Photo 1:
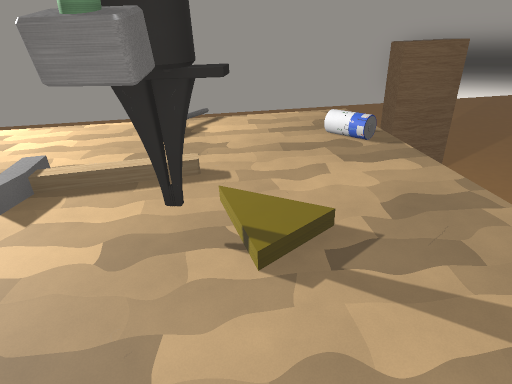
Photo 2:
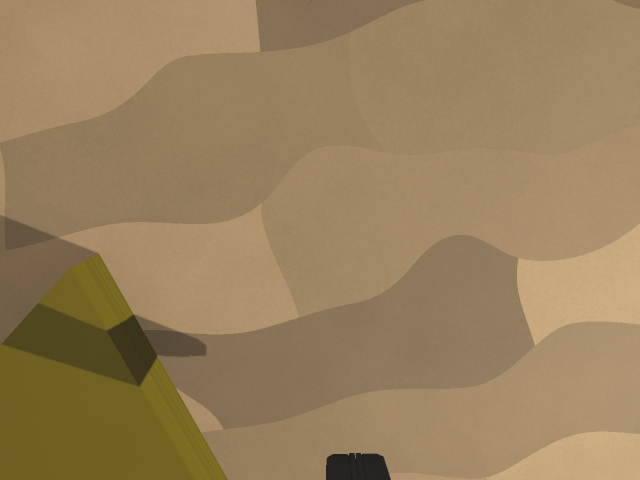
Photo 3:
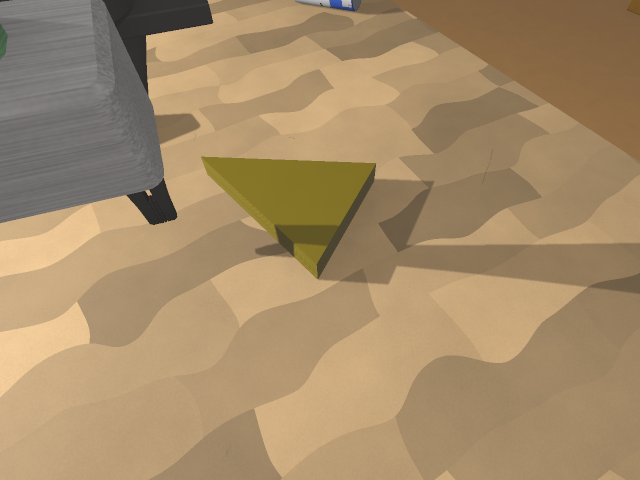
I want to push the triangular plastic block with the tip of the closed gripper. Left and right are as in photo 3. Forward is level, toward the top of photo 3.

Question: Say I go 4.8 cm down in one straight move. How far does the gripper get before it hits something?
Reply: About 2.2 cm
